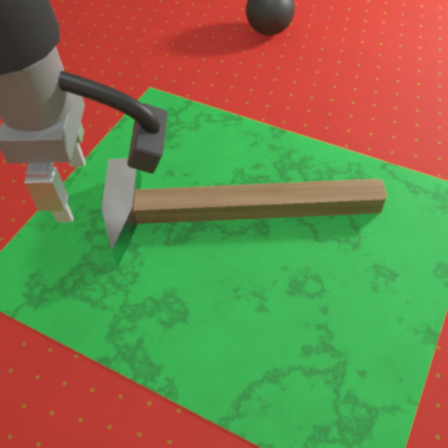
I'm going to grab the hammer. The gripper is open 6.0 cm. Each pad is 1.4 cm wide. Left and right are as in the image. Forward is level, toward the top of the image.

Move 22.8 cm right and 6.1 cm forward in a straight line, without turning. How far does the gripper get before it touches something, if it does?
All the way
